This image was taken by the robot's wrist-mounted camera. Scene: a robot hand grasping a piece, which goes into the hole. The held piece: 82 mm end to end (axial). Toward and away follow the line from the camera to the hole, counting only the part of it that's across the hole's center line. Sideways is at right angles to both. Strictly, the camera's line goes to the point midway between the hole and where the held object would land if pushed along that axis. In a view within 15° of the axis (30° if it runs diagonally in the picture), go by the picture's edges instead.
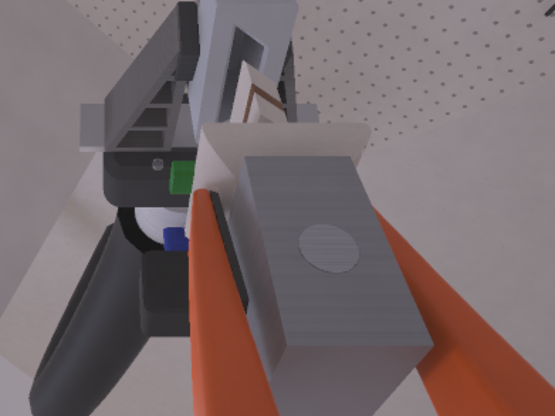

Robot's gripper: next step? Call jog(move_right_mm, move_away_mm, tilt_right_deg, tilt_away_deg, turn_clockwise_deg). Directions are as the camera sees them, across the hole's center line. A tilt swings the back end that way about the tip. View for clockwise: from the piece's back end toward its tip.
jog(0.0, 0.0, 0, 0, 0)
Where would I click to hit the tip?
[246, 98]
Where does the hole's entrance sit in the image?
[241, 81]
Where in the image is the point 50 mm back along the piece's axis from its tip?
[285, 249]
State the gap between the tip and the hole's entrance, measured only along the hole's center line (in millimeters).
7.5 mm
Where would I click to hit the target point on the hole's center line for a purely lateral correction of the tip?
[246, 98]
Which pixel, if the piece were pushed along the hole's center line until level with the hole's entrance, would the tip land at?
[241, 81]
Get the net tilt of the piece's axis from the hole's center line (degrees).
0°
